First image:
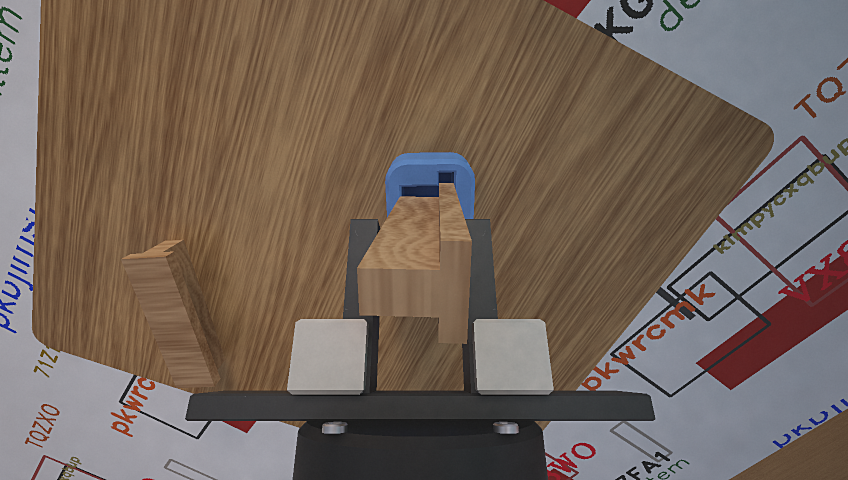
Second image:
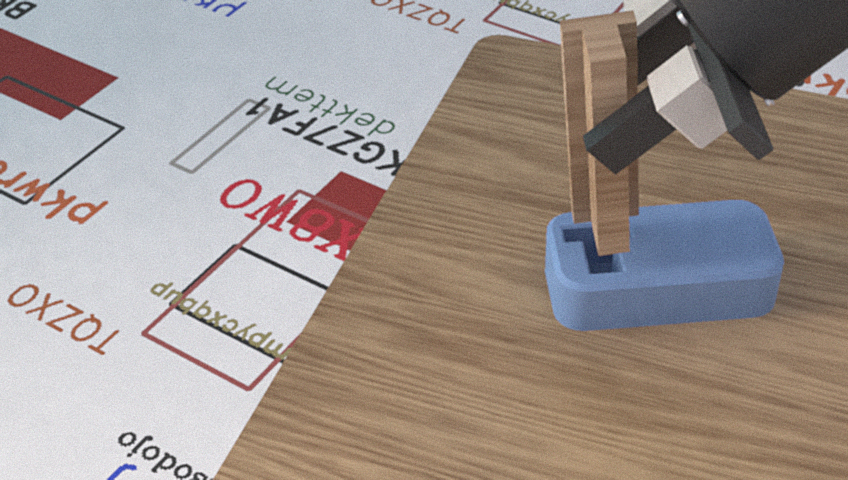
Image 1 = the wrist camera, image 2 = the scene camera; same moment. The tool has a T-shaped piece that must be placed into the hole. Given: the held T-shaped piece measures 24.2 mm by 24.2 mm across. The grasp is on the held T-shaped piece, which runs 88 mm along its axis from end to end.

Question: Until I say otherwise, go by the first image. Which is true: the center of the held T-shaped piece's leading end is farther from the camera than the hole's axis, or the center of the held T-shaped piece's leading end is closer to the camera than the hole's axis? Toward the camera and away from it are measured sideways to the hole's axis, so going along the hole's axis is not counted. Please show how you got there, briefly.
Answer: The first image: tip at [426, 209], hole at [427, 198]
The second image: tip at [608, 230], hole at [601, 247]
Let g be the gap along the axis, d the offset away from the first image's camera, and s the offset to the right in the first image
s ≈ -0.6 mm
In the first image it looks 4.6 mm out along the axis: 0.27 g + 0.96 d + 0.01 s = 4.6
In the second image it looks 6.6 mm out along the axis: 0.73 g + 0.15 d + 0.67 s = 6.6
Solving: g = 9.1 mm, d = 2.2 mm
Final answer: Farther
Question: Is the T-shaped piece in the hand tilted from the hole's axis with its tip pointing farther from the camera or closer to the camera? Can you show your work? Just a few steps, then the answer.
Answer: Tip at [426, 209]
50 mm back along its center line: [421, 241]
If it were straight, that would be at [426, 255]
The difference has a component of 13.3 px closer to the camera
At about 2.82 px/mm, that's 13.3 / 2.82 = 4.7 mm
Its back end leans asin(4.7 / 50) = 5° that way, so its tip points farther from the camera
Final answer: Farther
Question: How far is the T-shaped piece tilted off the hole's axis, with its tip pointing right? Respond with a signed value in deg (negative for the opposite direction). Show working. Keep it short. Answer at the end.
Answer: Tip at [426, 209]
50 mm back along its center line: [421, 241]
If it were straight, that would be at [426, 255]
The difference has a component of 4.7 px left
At about 3.08 px/mm, that's 4.7 / 3.08 = 1.5 mm
Its back end leans asin(1.5 / 50) = 2° that way, so its tip points right
Final answer: 2
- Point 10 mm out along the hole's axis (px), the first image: [427, 204]
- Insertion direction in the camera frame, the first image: [0.02, -0.37, 0.93]
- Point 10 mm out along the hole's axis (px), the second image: [602, 227]
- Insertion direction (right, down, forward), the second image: [0.03, 0.73, 0.69]
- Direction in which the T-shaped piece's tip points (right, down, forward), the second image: [0.13, 0.70, 0.71]
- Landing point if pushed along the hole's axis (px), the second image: [607, 248]
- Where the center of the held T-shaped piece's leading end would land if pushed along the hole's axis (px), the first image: [426, 203]
